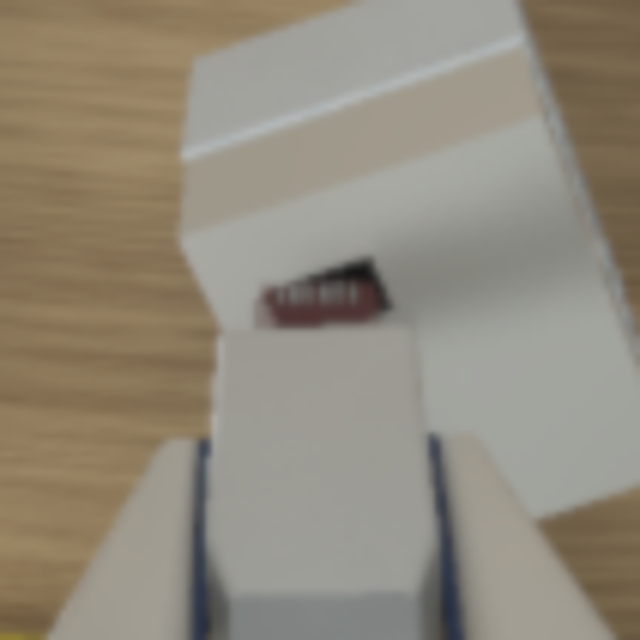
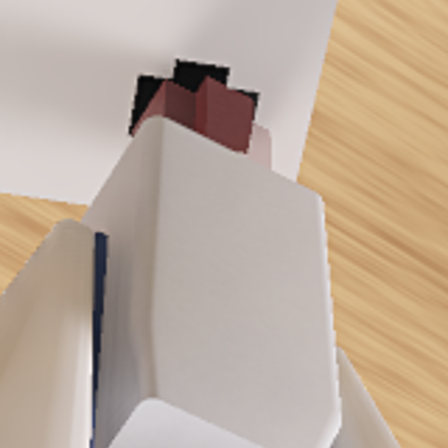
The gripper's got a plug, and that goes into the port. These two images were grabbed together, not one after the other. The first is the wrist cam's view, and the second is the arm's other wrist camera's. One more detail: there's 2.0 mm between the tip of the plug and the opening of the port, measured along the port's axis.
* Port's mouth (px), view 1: (327, 301)
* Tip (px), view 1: (317, 310)
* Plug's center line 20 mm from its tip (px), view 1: (319, 421)
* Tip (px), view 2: (201, 129)
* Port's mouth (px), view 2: (193, 114)
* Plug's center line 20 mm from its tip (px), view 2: (199, 243)
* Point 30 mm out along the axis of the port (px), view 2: (191, 283)
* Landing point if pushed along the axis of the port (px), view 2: (201, 119)
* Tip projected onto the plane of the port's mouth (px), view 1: (317, 300)

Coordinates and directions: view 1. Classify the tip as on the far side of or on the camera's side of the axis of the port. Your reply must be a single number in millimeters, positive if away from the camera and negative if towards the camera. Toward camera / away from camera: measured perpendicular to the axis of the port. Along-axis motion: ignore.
0

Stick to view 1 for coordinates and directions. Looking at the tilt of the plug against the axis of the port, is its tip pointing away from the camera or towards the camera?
Away

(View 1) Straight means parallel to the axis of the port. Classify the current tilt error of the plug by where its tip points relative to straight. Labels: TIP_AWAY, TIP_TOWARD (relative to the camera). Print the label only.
TIP_AWAY

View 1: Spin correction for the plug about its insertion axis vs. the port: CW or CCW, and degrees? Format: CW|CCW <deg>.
CCW 19.8

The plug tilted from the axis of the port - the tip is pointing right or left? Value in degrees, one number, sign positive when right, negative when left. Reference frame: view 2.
0.5
